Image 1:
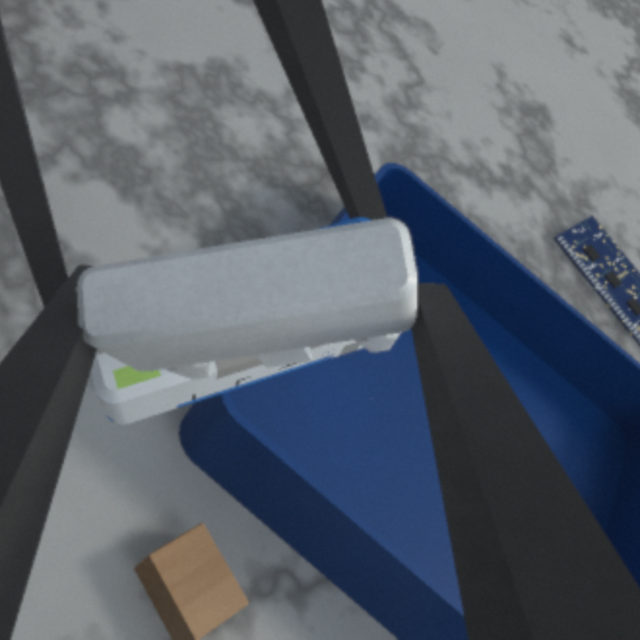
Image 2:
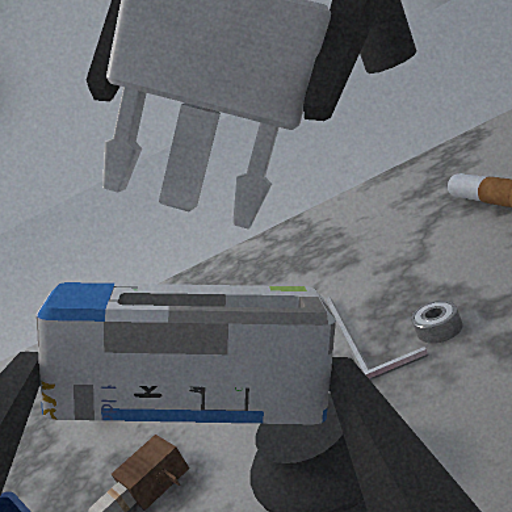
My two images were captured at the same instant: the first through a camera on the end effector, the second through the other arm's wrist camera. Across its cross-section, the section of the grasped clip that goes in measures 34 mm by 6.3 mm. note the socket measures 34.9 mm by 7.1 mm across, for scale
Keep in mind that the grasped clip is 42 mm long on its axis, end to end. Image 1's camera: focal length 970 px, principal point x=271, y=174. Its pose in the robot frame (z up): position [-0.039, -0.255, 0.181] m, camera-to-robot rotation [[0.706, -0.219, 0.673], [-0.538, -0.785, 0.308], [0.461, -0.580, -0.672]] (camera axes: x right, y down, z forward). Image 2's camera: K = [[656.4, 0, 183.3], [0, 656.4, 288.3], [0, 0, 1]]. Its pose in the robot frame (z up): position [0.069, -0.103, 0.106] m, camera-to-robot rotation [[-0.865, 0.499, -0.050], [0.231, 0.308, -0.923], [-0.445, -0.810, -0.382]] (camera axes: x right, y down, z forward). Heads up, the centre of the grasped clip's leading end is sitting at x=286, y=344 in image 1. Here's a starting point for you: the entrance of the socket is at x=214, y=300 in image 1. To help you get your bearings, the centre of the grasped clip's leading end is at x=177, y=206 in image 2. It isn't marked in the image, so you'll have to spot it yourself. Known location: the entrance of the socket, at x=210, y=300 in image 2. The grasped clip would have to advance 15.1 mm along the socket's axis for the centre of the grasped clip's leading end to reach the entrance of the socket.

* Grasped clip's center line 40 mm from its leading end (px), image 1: x=244, y=284
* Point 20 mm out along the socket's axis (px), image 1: x=217, y=262
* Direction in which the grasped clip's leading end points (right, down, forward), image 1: [0.13, 0.33, 0.93]
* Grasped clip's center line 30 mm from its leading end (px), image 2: x=214, y=53
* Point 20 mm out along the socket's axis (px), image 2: x=214, y=194
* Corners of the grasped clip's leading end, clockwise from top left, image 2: x=101, y=188, x=111, y=184, x=252, y=224, x=248, y=229
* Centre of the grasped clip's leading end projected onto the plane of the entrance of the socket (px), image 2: x=176, y=277
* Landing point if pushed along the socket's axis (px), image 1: x=278, y=366
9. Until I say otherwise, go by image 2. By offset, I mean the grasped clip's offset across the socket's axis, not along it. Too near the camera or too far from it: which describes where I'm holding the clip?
Too far from it.
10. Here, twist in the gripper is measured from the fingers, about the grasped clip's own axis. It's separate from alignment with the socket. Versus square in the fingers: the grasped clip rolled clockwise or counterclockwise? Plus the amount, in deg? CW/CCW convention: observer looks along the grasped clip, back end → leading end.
Counterclockwise, 10.3°
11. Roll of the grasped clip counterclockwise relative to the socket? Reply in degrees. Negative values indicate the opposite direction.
-11.4
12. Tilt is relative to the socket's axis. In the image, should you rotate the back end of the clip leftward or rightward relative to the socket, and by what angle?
Leftward, 12.7°
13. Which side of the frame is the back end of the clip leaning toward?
Right
